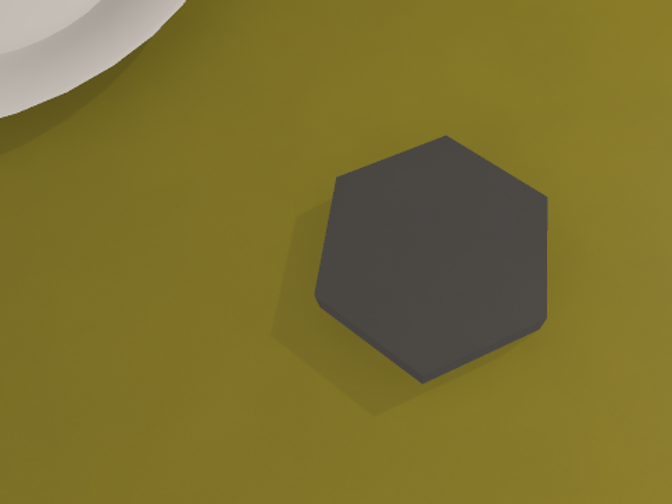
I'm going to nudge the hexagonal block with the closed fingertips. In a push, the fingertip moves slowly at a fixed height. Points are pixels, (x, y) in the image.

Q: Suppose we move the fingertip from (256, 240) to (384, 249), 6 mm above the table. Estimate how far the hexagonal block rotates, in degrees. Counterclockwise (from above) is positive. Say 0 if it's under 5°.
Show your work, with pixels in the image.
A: In the image, it goes mostly right.
The center of mass is at (435, 251).
The push's line passes through the center of mass.
Pushing right, through the center of mass, slides it with almost no turn.
Answer: 0
